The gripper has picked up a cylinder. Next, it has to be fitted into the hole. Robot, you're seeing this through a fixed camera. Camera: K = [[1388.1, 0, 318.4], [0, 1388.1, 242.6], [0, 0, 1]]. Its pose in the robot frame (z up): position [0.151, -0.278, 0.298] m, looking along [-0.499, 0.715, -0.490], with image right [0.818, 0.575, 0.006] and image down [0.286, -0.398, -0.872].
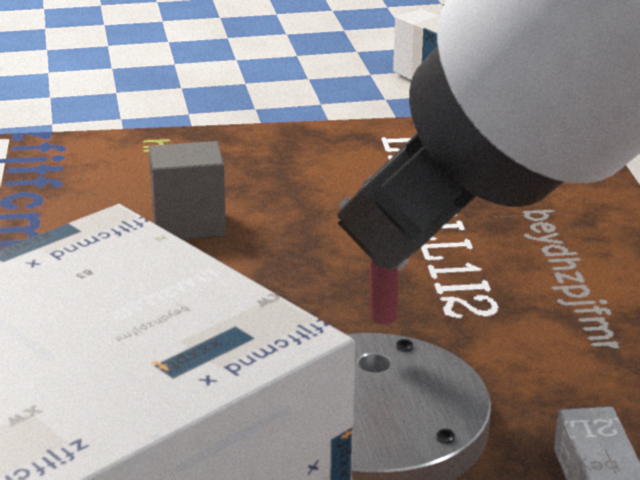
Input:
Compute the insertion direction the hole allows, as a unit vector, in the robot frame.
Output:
[0.00, 0.00, -1.00]

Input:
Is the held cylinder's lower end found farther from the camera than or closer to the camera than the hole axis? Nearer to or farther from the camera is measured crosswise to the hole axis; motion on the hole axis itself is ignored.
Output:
farther

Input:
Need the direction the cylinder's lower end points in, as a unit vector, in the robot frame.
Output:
[0.05, -0.03, -1.00]

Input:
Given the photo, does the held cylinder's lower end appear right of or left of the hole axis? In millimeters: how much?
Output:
right, 3.0 mm

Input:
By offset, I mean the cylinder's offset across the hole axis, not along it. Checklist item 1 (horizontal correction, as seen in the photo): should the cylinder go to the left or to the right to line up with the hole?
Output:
Left

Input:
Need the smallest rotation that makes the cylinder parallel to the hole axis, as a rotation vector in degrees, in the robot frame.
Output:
[2, 3, 0]

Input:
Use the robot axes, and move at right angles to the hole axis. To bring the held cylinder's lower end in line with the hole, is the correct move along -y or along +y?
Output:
-y

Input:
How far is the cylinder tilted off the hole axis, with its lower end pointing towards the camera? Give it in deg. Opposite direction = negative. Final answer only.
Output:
3
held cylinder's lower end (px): [384, 318]
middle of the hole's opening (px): [374, 362]
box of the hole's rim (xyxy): [358, 353, 390, 371]
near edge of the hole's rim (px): [374, 371]
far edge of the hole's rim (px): [374, 353]
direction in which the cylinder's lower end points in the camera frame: [0.02, 0.89, 0.45]
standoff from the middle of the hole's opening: 16.3 mm
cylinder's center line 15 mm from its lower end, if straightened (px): [385, 282]
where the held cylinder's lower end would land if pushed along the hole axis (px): [382, 355]
